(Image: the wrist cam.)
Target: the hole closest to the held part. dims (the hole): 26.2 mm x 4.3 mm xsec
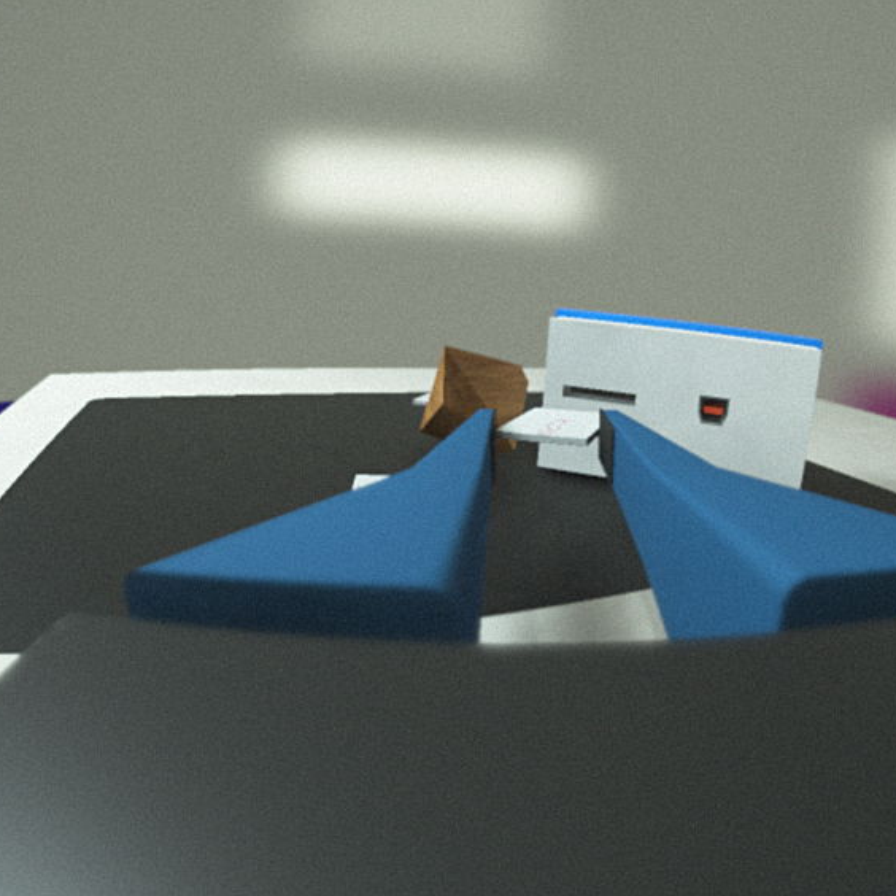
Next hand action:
Twist the held part 4° clockwise, as seen from its rear end. Then guide it straight in.
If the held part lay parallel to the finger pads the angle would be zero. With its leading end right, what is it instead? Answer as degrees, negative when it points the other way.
21
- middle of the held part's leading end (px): [574, 414]
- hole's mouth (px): [598, 395]
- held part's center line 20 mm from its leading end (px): [554, 428]
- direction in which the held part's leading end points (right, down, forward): [0.35, -0.20, 0.91]
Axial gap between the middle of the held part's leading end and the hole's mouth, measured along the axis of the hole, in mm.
Can't tell exactly from nearly end-on: about 17 to 41 mm. A side view would settle it.
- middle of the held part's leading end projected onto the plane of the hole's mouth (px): [599, 396]
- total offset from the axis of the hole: 0 mm
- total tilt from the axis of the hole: 2°
